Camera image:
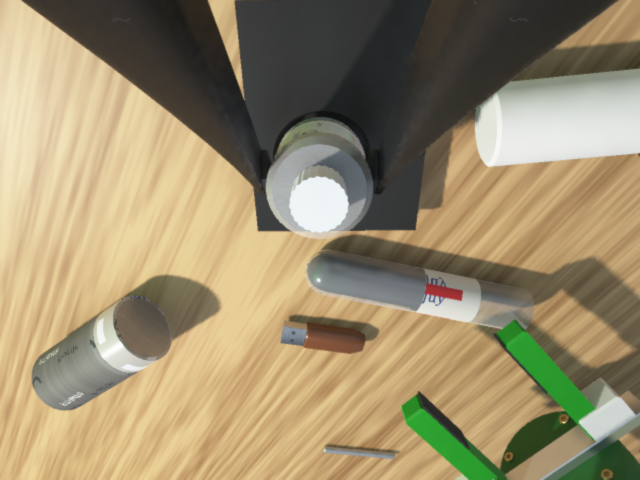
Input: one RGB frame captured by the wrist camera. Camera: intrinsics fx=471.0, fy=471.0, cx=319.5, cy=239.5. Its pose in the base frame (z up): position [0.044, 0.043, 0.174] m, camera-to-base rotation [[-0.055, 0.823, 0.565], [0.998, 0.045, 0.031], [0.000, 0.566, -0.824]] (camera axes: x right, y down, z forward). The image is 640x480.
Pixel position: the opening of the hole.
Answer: [322, 158]
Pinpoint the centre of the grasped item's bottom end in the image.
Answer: [320, 160]
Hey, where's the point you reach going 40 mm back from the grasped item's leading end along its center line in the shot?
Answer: [319, 194]
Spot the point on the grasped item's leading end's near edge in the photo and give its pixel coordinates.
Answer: [320, 122]
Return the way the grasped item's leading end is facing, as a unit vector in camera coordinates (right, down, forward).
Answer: [0.01, -0.40, 0.92]
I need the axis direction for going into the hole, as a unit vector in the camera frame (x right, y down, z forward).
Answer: [0.00, -0.57, 0.82]
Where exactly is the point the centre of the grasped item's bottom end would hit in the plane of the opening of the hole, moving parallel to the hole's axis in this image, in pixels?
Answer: [320, 157]
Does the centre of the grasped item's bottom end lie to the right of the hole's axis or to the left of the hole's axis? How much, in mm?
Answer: left, 0.5 mm
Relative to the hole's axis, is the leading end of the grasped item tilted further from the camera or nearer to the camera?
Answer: further
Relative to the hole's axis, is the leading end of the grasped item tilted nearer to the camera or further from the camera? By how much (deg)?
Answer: further, 11.2 degrees
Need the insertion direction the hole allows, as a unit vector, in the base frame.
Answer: [0.00, 0.00, -1.00]
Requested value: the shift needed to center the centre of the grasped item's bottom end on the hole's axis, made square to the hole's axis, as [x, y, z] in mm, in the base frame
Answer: [0.5, 0.6, 0.0]
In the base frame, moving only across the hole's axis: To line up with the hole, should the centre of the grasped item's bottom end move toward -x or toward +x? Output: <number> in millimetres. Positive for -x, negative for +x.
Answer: -0.5
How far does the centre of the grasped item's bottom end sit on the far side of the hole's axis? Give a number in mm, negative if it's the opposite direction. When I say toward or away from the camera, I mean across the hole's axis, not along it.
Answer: -0.5
